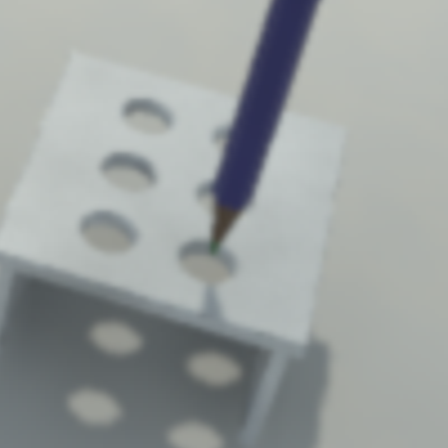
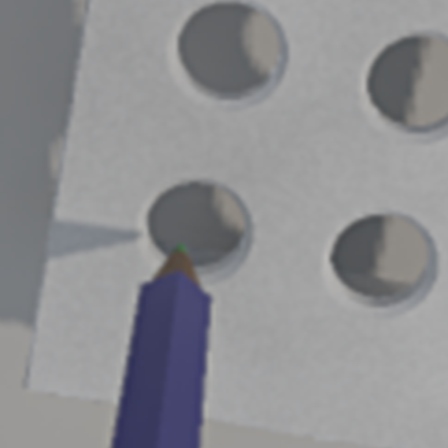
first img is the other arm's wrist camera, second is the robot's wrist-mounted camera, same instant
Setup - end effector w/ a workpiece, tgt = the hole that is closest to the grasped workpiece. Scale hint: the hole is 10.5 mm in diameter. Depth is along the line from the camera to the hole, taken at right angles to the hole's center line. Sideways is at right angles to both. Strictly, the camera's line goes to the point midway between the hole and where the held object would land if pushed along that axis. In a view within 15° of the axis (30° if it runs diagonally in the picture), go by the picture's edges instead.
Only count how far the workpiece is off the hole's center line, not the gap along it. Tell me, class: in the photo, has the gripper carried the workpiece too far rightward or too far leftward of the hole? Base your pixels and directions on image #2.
It has carried it too far leftward.
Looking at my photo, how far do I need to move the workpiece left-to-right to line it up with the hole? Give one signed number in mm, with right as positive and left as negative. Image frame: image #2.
+1 mm
